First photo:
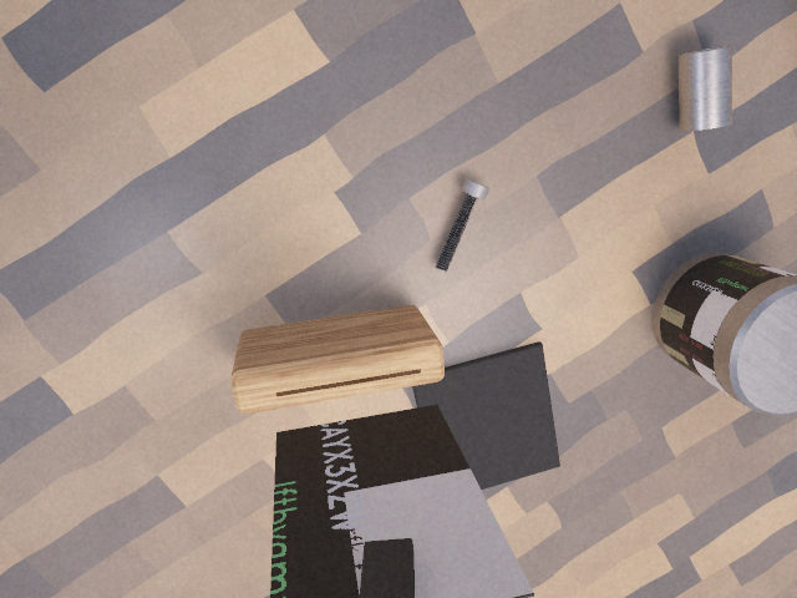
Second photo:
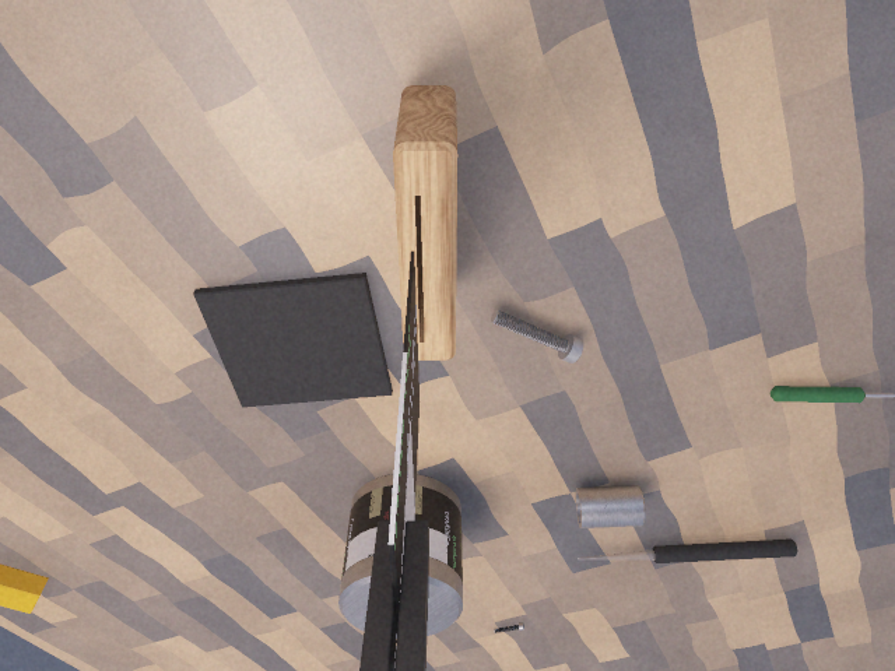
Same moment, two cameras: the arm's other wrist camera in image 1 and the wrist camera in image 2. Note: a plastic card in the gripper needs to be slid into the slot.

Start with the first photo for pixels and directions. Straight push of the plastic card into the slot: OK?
Yes. It's lined up and straight, so push it straight in.
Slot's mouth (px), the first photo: x=349, y=382
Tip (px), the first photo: x=358, y=418
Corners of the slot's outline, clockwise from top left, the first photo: x=277, y=392, x=419, y=369, x=419, y=373, x=278, y=396
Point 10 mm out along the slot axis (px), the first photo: x=352, y=394
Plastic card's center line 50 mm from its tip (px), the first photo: x=379, y=511
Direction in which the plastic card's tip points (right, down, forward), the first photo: [-0.17, -0.29, 0.94]
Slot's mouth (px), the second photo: x=420, y=275
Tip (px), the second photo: x=415, y=332
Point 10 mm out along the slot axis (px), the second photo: x=419, y=293
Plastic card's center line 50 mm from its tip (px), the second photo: x=407, y=474
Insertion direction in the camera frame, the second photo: [0.00, -0.63, 0.77]
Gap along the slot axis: 28 mm
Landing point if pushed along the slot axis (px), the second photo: x=419, y=275
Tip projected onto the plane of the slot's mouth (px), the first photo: x=350, y=383
